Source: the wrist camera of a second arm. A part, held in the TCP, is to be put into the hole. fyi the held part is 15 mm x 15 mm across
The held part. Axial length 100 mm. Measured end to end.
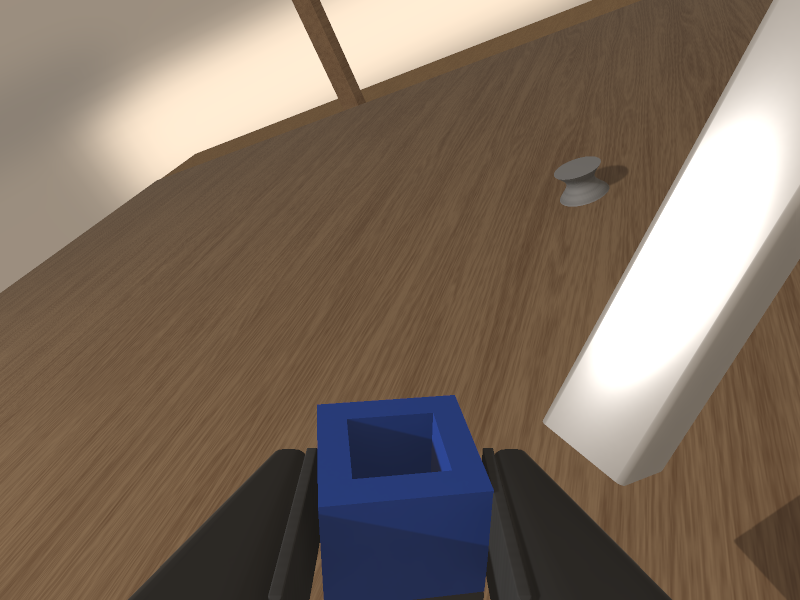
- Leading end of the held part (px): x=602, y=445
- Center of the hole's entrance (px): x=396, y=443
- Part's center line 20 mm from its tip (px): x=668, y=335
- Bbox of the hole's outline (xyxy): [346, 412, 452, 479]
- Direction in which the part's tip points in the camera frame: [-0.37, 0.88, 0.31]
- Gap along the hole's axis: 3.7 mm
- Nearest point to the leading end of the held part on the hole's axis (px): x=396, y=424
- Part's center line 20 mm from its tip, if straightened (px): x=623, y=330
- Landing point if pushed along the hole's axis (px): x=598, y=464
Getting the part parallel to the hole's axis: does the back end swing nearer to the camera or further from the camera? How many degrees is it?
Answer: 9° nearer
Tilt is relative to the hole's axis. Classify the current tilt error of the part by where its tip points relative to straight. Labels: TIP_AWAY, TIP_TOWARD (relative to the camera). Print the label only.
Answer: TIP_TOWARD
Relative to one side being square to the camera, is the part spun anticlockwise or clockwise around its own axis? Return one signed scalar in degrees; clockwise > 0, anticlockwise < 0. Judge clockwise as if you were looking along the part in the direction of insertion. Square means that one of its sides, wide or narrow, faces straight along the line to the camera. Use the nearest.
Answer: 18
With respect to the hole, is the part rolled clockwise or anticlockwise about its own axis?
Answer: Anticlockwise
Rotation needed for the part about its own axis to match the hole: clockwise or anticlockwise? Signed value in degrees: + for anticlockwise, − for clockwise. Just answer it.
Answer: -31
